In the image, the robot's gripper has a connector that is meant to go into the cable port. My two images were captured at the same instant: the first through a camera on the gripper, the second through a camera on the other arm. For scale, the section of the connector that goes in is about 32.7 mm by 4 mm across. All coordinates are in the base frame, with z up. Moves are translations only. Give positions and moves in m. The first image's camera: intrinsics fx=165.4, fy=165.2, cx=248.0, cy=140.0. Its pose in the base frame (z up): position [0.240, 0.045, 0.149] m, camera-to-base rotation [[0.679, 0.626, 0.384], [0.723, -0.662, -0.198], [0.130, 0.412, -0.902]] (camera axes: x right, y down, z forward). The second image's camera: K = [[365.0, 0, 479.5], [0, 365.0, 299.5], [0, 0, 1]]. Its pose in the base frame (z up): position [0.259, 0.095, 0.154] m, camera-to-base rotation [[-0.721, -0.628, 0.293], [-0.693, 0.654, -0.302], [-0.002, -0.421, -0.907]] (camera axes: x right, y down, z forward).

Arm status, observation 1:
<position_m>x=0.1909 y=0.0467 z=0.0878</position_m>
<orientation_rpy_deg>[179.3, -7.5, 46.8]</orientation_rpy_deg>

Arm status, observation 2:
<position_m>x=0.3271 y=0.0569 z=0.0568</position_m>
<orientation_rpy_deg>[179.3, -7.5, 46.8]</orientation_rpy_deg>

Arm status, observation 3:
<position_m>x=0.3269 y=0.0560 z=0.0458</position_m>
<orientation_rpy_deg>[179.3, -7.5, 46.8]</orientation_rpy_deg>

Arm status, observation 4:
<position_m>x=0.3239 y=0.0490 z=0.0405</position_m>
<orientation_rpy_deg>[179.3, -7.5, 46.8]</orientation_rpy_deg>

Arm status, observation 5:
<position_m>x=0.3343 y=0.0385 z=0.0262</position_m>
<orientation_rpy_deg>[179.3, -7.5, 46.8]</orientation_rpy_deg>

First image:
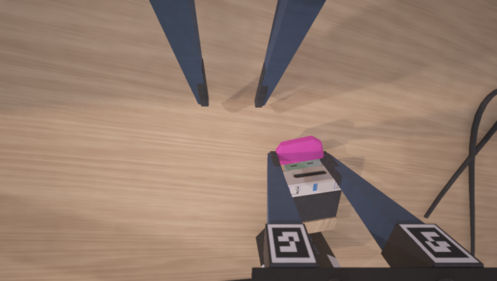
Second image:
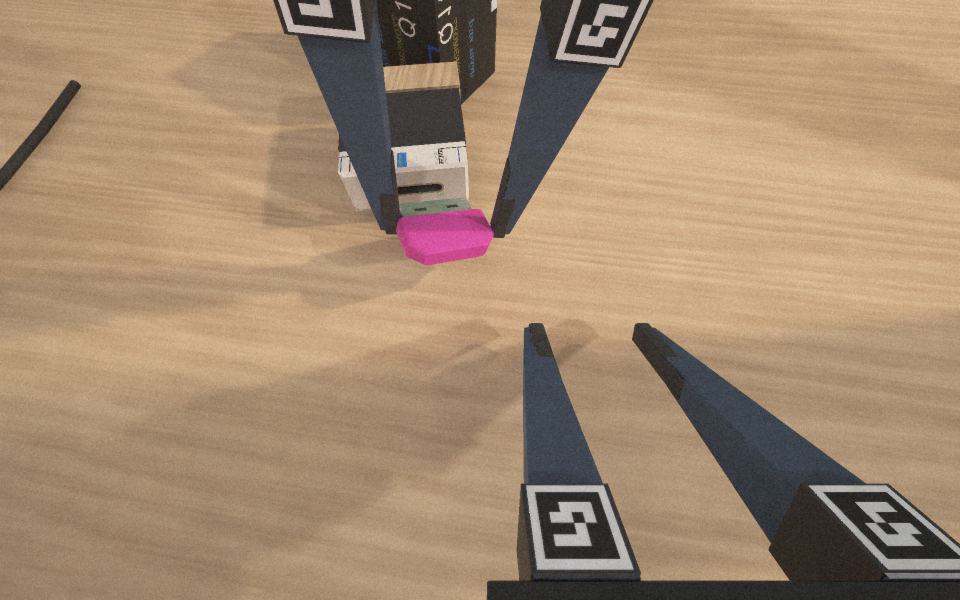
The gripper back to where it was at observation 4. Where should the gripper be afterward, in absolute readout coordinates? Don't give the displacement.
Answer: x=0.3239 y=0.0490 z=0.0405
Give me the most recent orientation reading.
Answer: [179.3, -7.5, 46.8]
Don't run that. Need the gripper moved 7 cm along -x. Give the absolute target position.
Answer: x=0.2643 y=0.0385 z=0.0262
